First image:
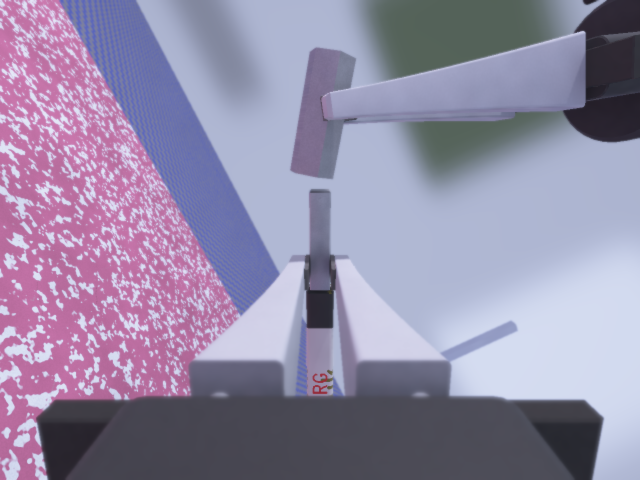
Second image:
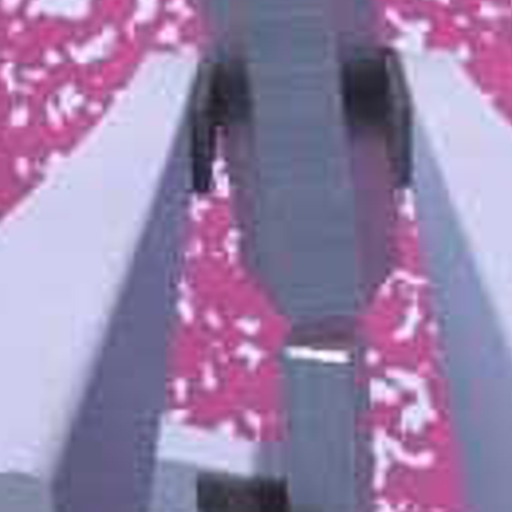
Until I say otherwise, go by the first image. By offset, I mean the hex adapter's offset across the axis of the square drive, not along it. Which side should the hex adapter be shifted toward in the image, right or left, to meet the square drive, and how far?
Right, 4 mm
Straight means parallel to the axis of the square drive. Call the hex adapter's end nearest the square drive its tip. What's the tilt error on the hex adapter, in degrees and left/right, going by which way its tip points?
10.6° left
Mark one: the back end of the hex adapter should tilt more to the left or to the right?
left
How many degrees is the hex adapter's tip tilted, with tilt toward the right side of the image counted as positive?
-10.6°
